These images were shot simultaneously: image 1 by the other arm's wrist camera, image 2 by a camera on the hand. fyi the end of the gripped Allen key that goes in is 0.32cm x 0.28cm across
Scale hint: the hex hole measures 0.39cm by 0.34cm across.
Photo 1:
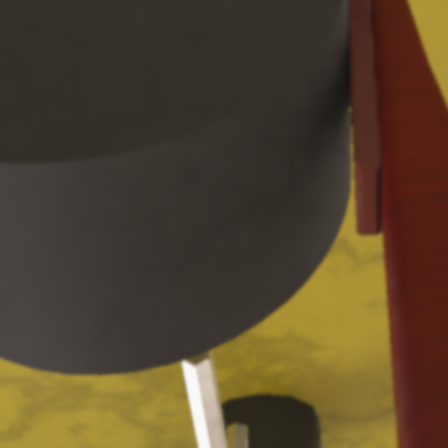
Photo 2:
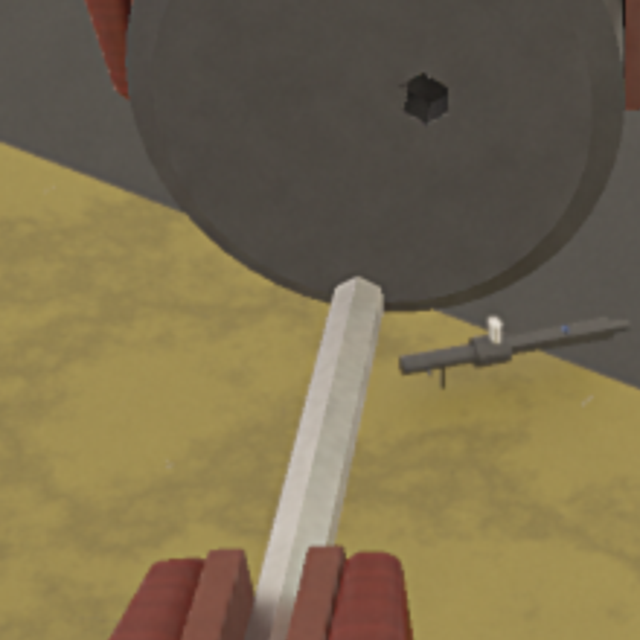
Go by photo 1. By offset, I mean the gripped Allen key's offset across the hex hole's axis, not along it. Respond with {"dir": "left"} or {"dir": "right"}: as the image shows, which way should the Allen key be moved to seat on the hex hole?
{"dir": "right"}
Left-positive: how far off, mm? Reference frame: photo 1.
1 mm
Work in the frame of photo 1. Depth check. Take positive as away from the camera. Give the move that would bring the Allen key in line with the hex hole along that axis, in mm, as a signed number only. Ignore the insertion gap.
-2
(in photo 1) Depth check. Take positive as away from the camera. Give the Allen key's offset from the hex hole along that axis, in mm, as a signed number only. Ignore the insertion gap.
+2
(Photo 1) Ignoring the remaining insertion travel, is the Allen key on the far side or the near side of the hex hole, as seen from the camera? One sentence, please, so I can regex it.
It is on the far side.
